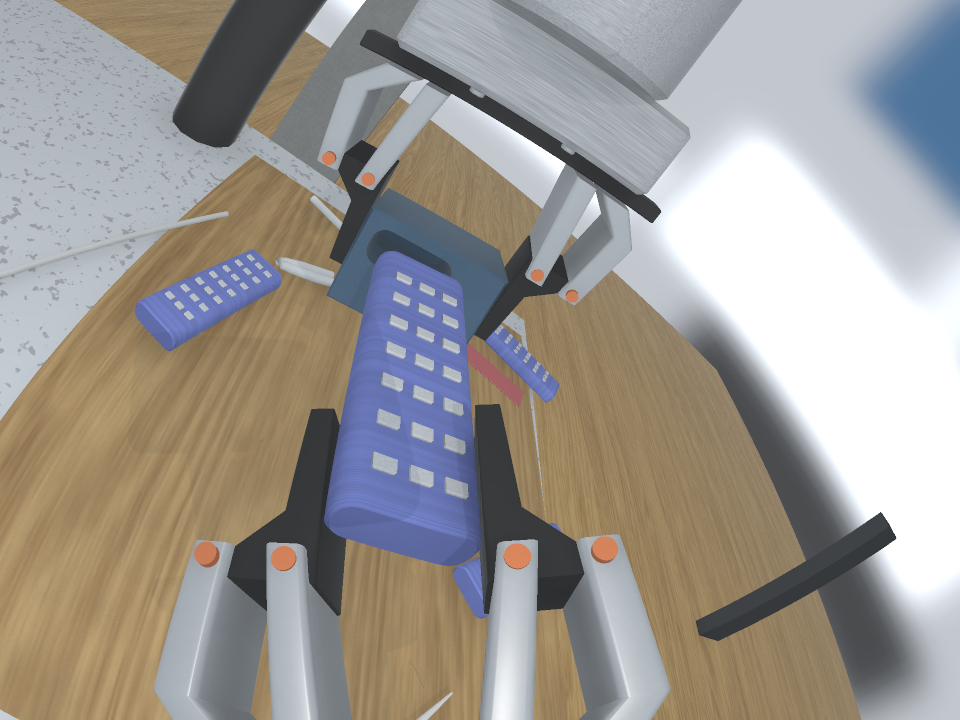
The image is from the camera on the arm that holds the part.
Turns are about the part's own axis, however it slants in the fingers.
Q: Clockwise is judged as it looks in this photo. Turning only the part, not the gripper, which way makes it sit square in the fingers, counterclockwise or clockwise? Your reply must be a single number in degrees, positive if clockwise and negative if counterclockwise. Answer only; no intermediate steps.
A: -31
